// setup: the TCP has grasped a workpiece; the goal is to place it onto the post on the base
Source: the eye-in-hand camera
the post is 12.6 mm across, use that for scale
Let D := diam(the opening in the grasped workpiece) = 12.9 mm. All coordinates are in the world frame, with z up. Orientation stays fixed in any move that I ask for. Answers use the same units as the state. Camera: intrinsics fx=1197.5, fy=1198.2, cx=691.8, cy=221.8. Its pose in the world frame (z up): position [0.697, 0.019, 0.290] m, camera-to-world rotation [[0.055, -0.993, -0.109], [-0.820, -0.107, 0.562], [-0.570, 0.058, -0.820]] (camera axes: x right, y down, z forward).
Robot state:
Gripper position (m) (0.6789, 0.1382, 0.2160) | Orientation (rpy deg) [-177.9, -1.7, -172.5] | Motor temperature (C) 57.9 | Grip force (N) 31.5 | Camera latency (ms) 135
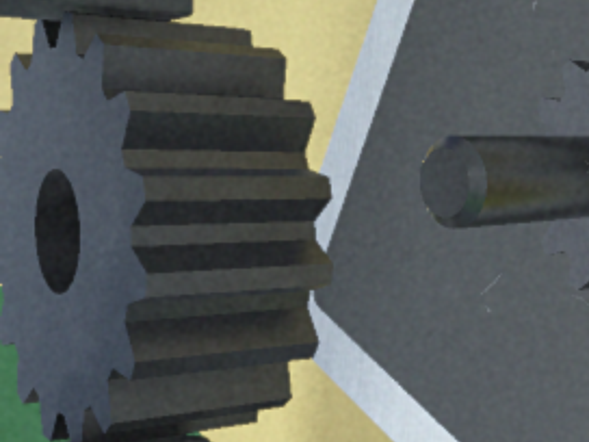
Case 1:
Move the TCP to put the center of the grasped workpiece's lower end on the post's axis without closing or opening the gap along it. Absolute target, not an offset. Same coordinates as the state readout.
(0.6831, 0.1364, 0.2160)
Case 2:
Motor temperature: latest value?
57.9 C
